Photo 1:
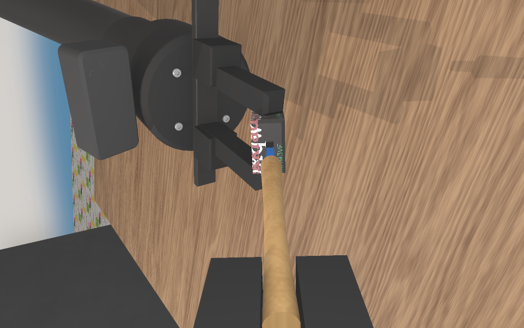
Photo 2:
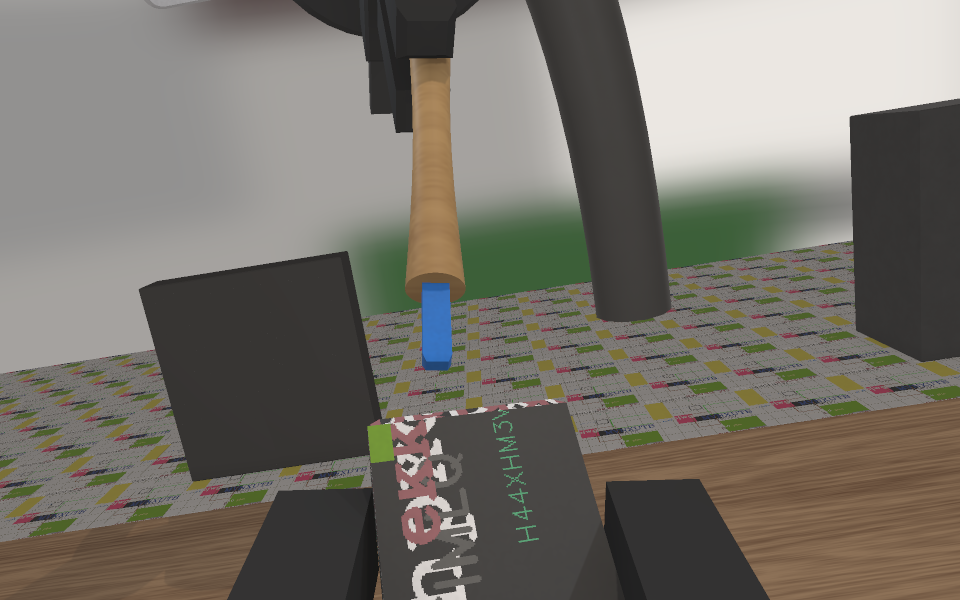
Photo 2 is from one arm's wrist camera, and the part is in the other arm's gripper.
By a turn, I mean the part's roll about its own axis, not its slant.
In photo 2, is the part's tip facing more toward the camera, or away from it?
toward
